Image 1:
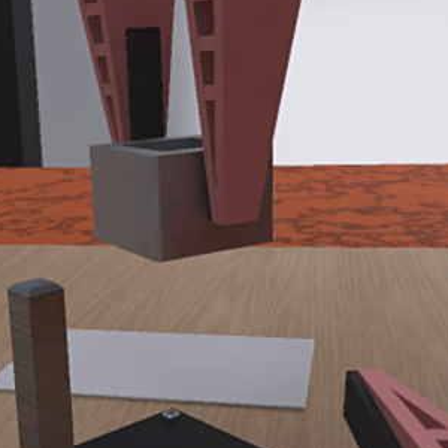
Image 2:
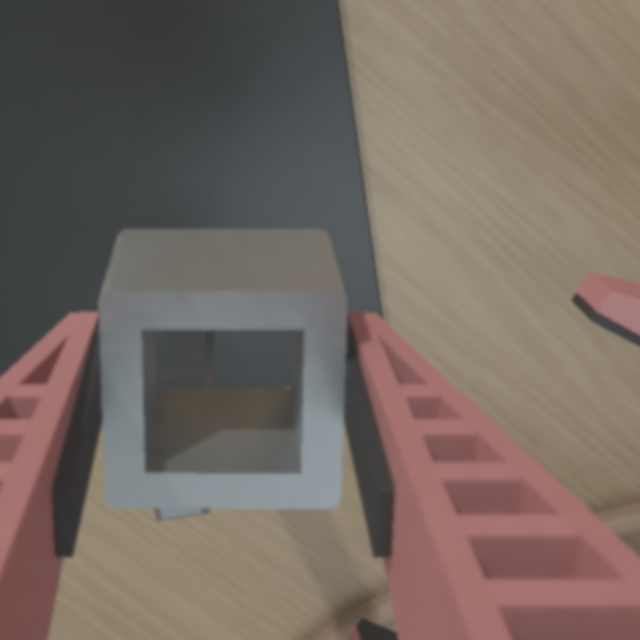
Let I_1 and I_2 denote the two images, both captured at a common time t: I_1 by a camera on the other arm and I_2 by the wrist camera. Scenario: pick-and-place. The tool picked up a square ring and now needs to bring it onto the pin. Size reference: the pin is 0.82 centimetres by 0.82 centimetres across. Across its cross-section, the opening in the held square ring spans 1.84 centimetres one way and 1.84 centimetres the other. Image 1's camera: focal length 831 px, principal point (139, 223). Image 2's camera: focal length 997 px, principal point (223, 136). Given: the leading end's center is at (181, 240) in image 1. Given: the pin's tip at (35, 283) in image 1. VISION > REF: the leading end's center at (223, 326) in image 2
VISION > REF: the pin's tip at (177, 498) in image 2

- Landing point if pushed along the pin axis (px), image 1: (182, 265)
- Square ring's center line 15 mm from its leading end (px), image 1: (179, 168)
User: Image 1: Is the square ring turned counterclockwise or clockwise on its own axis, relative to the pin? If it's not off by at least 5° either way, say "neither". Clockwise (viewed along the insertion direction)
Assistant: Clockwise
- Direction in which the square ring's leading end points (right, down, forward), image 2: [0.00, -0.26, 0.97]
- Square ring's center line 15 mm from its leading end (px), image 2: (223, 381)
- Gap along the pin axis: 5.5 mm
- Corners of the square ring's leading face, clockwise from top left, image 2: (117, 228), (329, 228), (324, 418), (122, 418)
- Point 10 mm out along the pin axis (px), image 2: (174, 542)
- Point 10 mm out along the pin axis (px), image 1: (31, 234)
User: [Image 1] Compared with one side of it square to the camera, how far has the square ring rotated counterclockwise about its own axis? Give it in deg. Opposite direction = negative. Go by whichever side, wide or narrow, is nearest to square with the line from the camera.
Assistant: 31
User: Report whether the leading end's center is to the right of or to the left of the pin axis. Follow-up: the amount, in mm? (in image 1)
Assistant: Right, 30.2 mm
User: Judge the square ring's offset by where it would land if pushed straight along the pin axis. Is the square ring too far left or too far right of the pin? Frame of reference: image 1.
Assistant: right
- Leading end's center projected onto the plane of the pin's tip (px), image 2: (223, 308)
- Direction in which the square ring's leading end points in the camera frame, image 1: [0.05, 0.98, 0.20]
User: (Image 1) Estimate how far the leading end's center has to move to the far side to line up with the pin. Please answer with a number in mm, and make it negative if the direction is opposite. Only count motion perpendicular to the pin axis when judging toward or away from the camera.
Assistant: -7.4
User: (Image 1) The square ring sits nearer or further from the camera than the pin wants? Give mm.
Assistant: Further, 7.4 mm.
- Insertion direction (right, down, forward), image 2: [0.00, -0.26, 0.97]
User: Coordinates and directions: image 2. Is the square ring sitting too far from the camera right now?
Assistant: No
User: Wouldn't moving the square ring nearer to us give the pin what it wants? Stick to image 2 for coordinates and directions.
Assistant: No
